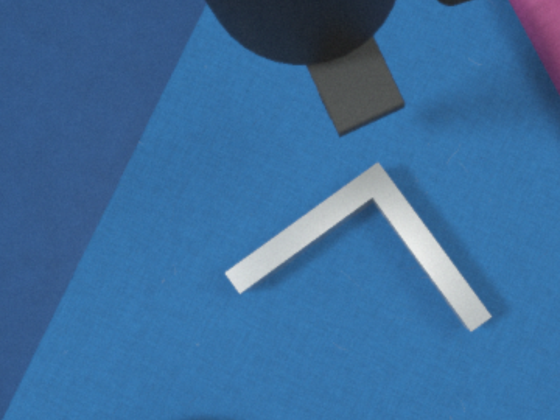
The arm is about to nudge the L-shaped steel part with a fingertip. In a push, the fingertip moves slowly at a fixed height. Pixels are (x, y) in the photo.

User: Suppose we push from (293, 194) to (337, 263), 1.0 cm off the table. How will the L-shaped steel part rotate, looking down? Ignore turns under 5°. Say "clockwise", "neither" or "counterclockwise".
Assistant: counterclockwise
